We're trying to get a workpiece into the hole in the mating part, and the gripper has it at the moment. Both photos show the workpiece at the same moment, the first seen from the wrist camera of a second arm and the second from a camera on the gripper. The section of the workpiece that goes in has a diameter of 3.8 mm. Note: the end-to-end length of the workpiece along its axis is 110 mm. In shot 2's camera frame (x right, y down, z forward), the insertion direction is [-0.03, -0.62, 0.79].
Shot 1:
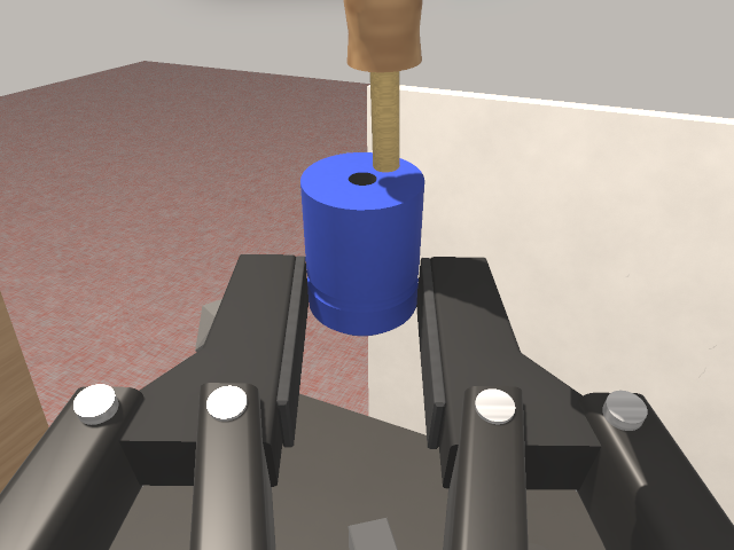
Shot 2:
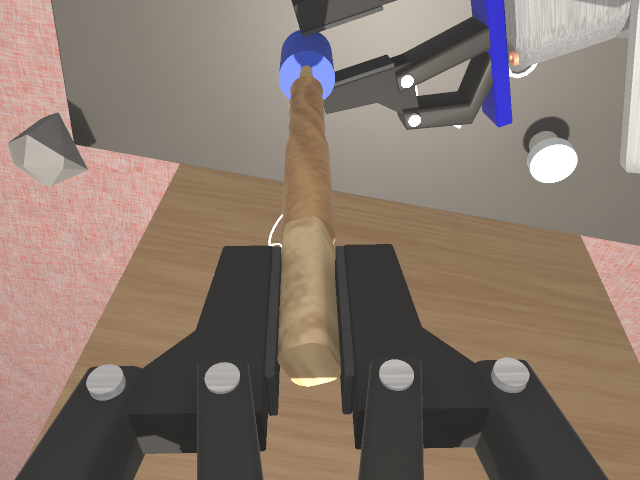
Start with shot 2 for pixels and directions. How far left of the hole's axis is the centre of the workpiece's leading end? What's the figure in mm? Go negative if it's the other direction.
+0.2
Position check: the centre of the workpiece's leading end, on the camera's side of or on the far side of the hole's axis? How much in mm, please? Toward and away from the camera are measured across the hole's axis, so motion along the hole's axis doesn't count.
Camera's side, 3.4 mm
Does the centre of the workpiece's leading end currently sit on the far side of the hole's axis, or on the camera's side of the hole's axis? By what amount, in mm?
Camera's side, 3.4 mm
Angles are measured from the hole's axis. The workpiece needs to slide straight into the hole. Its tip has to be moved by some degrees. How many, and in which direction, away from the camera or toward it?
2 degrees, away from the camera.
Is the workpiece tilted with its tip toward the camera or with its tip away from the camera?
It's tilted 2° with its tip toward the camera.
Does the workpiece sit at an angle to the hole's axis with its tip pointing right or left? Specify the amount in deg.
0°
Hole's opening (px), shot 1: (362, 178)
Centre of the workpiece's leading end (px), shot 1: (386, 166)
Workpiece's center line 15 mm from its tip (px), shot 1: (384, 57)
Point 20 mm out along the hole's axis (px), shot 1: (362, 33)
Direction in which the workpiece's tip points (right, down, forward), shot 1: [0.04, 0.81, 0.58]
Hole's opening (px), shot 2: (307, 79)
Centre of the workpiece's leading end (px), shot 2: (306, 71)
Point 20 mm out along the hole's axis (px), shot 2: (307, 105)
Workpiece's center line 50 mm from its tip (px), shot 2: (307, 156)
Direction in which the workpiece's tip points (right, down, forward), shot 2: [-0.02, -0.65, 0.76]
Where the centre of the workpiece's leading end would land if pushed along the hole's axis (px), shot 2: (306, 68)
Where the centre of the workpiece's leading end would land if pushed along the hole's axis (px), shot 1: (386, 181)
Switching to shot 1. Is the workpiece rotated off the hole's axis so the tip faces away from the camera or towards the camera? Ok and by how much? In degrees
Towards, 1°
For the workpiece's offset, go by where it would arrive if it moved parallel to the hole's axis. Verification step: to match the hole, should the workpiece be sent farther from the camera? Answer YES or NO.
YES
